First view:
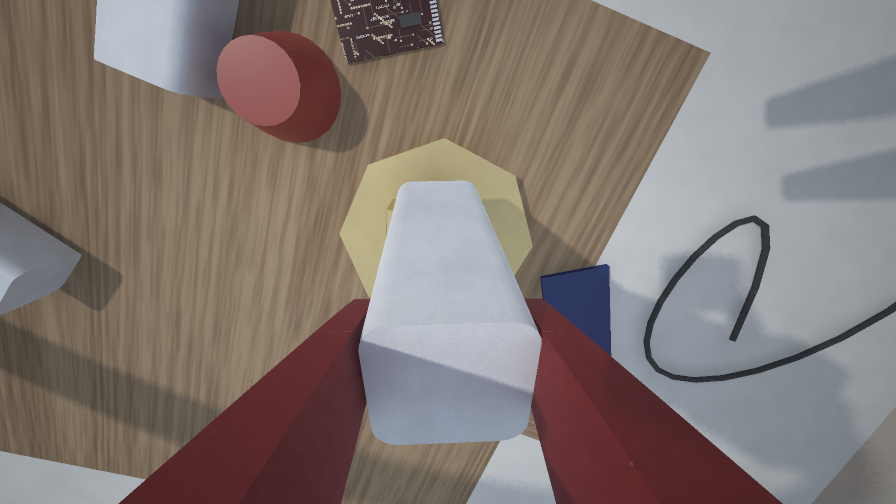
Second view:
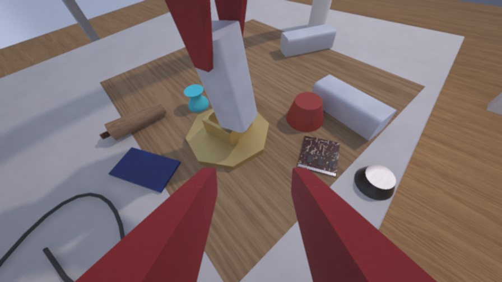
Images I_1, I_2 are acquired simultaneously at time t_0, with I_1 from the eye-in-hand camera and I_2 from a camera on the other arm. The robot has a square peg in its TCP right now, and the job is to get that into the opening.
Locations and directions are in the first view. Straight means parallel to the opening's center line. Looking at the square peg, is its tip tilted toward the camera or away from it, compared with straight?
toward

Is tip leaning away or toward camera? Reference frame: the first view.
toward

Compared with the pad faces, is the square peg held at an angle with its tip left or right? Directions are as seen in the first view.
left

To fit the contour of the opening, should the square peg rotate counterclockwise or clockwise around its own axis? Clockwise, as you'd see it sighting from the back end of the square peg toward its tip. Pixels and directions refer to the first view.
clockwise

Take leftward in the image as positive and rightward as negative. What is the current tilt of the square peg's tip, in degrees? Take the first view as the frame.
1.5°

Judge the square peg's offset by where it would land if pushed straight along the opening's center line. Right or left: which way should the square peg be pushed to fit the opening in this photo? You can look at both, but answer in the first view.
It should be pushed to the left.

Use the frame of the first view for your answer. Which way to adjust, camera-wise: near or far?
Far.

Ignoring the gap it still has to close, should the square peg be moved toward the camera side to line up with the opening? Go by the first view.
No
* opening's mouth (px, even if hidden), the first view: [429, 255]
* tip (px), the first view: [437, 218]
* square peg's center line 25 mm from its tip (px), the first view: [439, 238]
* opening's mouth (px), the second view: [226, 115]
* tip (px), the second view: [238, 119]
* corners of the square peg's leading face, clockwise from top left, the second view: [234, 106], [259, 112], [243, 134], [217, 125]
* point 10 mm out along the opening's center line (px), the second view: [225, 110]
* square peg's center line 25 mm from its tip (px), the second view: [234, 104]
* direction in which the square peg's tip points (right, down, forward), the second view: [0.17, 0.63, 0.75]
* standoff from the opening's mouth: 8.2 mm
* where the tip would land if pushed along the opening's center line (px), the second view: [239, 123]
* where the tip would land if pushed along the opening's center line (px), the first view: [437, 214]
